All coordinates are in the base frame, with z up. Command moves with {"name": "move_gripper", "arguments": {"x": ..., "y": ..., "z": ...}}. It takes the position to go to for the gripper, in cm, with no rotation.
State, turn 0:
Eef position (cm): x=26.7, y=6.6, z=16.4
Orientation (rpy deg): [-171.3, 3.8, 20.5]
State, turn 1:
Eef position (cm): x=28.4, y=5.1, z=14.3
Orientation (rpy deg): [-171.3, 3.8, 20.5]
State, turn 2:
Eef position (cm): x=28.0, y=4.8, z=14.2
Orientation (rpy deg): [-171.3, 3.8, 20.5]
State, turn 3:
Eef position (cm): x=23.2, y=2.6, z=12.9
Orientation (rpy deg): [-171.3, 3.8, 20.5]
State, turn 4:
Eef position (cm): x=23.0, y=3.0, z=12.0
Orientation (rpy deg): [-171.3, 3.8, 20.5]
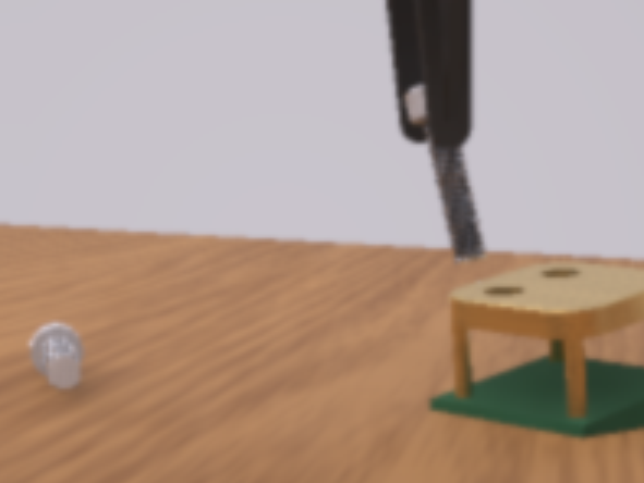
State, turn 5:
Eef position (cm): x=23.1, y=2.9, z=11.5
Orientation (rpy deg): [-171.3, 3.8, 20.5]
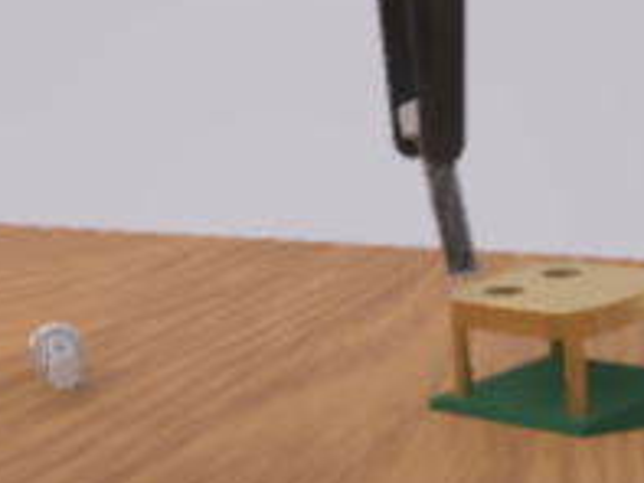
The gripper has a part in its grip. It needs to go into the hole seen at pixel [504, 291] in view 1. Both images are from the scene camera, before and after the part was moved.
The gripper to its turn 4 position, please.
{"name": "move_gripper", "arguments": {"x": 23.0, "y": 3.0, "z": 12.0}}
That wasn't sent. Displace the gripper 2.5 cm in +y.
{"name": "move_gripper", "arguments": {"x": 23.1, "y": 5.4, "z": 11.5}}
